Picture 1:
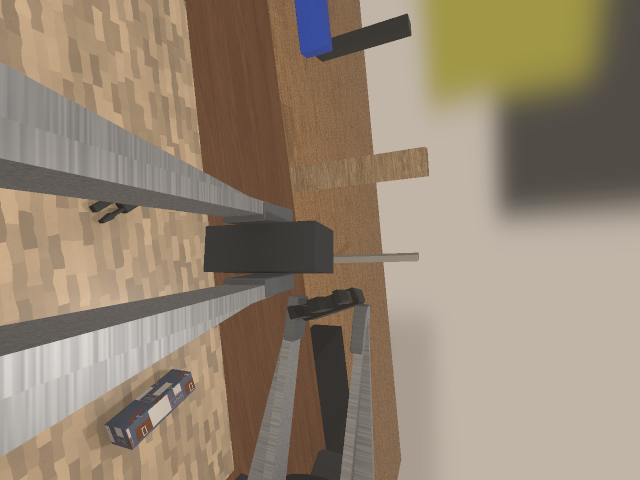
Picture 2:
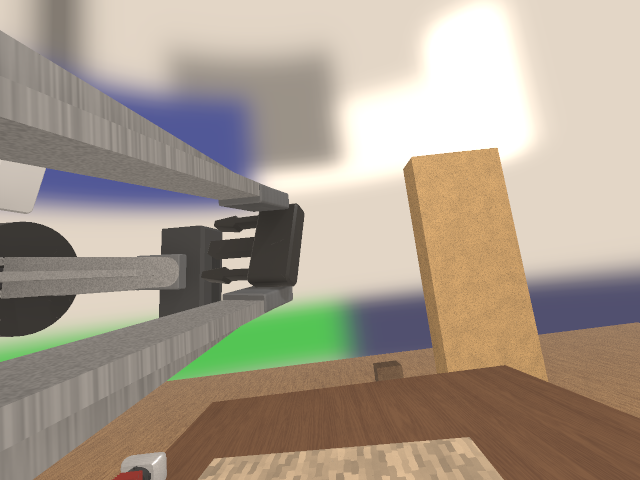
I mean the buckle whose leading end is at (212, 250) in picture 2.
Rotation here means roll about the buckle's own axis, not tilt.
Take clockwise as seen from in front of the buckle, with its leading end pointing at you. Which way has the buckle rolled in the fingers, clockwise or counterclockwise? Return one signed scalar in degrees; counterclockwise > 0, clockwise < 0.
+25

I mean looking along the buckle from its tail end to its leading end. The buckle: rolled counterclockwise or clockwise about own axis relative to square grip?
Clockwise

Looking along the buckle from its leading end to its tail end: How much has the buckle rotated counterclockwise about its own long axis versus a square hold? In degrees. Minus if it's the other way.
+25

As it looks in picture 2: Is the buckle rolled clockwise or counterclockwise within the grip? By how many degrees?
Clockwise, 25 deg

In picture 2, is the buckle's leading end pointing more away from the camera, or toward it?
Away
